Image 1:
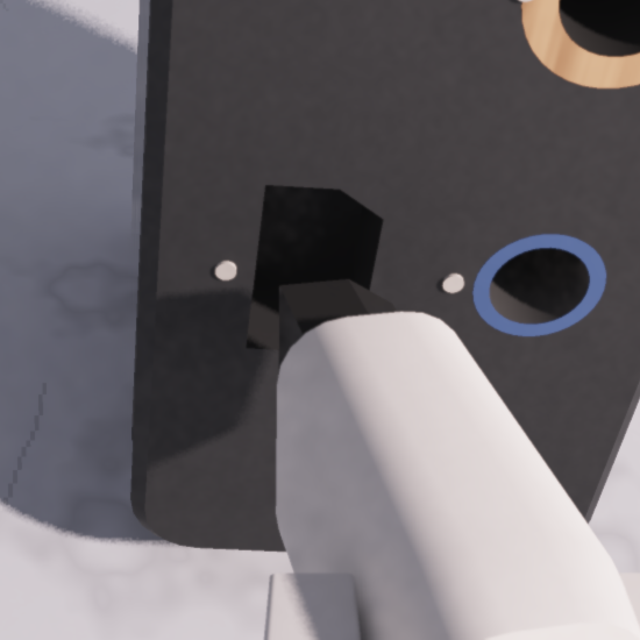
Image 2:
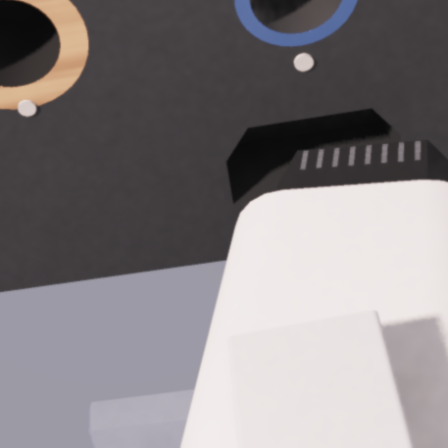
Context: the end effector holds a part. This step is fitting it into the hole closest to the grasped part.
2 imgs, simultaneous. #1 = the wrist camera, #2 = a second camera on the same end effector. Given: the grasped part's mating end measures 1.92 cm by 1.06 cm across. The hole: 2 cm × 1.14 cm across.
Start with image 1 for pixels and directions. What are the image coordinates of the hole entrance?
(313, 274)
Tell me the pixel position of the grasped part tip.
(333, 370)
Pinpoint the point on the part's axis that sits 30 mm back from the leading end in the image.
(436, 579)
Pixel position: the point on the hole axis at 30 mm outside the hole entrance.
(337, 514)
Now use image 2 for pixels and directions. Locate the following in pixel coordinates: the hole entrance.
(313, 156)
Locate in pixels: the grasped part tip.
(367, 185)
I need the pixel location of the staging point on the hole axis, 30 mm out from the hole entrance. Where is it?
(360, 359)
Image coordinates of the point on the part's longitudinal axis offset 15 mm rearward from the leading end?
(360, 272)
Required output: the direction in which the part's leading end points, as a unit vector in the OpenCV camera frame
[0.24, -0.54, 0.80]
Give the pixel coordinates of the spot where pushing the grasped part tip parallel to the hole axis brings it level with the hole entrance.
(354, 137)
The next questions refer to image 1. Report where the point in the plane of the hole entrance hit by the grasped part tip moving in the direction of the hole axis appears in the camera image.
(327, 312)
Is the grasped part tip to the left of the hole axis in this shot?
No
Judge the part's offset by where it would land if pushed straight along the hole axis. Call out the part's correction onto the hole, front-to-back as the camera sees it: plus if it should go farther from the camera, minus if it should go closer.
-5.1 mm
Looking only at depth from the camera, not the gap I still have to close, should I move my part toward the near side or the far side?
Toward the near side.
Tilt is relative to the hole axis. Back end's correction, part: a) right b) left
b
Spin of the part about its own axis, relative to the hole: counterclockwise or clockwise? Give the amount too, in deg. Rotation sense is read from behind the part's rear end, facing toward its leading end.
Counterclockwise, 4.1 degrees
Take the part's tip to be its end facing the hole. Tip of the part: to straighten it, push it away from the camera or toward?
Toward
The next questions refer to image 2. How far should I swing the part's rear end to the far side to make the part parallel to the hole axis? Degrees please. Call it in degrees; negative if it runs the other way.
10.3
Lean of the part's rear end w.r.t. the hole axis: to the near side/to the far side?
Near side
